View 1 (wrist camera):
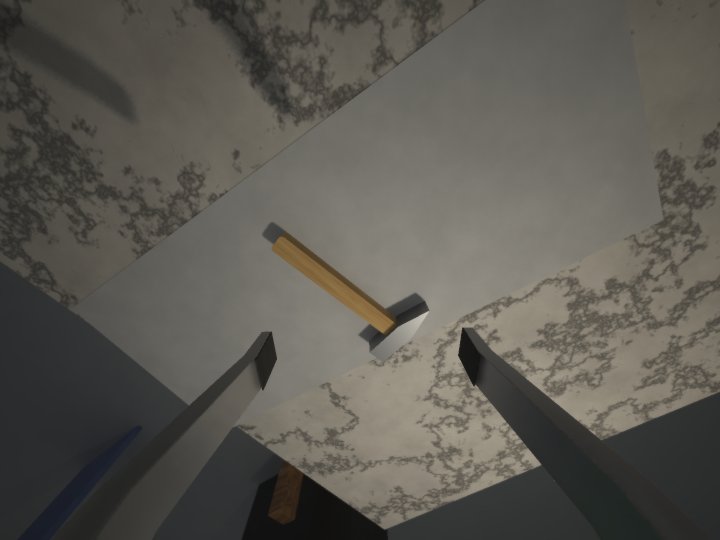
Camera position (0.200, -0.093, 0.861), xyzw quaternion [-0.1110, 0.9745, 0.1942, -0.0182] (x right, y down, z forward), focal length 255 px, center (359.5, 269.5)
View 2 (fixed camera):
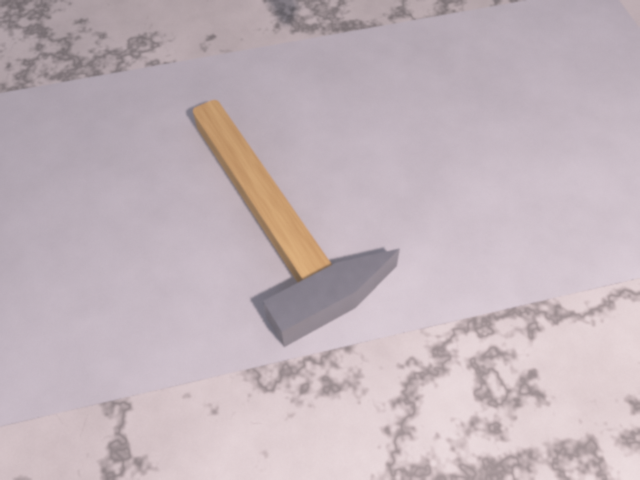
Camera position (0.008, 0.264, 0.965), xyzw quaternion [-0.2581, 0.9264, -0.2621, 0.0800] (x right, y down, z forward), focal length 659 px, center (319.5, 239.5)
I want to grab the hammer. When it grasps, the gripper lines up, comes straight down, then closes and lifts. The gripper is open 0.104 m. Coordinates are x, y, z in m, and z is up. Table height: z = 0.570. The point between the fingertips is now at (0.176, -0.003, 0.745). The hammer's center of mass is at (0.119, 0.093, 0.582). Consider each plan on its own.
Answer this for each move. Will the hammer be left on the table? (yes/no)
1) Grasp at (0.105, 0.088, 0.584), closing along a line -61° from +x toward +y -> no
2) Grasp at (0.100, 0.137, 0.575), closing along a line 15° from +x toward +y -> yes
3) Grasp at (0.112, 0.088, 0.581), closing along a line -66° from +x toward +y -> no
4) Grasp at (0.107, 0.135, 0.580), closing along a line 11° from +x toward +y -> yes
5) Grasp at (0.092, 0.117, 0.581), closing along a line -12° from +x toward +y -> no
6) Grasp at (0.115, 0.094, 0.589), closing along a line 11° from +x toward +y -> no
